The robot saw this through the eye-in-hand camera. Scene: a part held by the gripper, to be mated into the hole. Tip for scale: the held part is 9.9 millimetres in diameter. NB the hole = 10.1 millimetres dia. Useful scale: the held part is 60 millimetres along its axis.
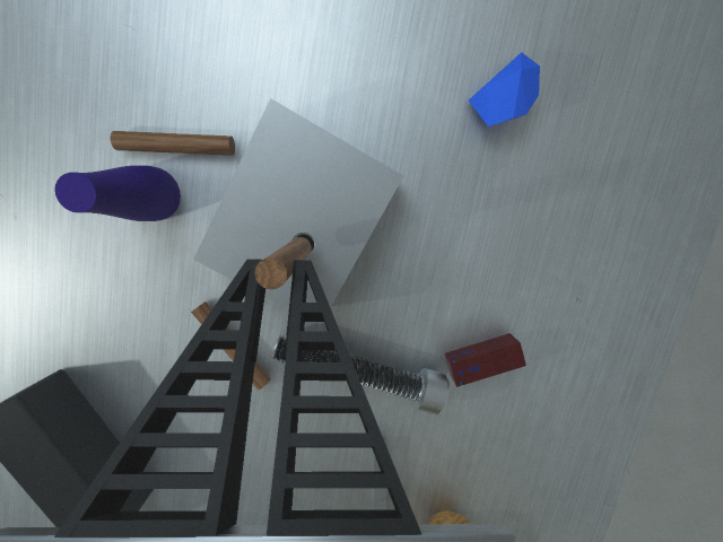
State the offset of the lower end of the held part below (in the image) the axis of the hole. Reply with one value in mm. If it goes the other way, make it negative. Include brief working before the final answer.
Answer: Tip at x=300, y=247, hole at x=303, y=244
Gap along the axis ≈ 10.7 mm
Pushed straight in, it lands at x=303, y=244
Its miss has a component of 0.1 px toward the bottom of the picture
Scale that way ≈ 2.02 px/mm
Offset = 0.1 / 2.02 = 0.0 mm
=> 0.0
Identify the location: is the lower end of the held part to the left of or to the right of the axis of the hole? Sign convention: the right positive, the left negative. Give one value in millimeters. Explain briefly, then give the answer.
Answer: Tip at x=300, y=247, hole at x=303, y=244
Gap along the axis ≈ 10.7 mm
Pushed straight in, it lands at x=303, y=244
Its miss has a component of 0.1 px to the right
Scale that way ≈ 2.04 px/mm
Offset = 0.1 / 2.04 = 0.0 mm
=> 0.0
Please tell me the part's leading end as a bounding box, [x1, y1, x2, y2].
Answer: [290, 237, 311, 258]
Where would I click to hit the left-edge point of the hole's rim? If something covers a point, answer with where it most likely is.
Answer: x=293, y=244
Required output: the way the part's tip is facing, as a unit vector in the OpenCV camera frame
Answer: [-0.03, -0.20, 0.98]
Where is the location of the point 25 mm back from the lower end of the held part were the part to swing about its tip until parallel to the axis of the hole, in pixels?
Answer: x=291, y=256
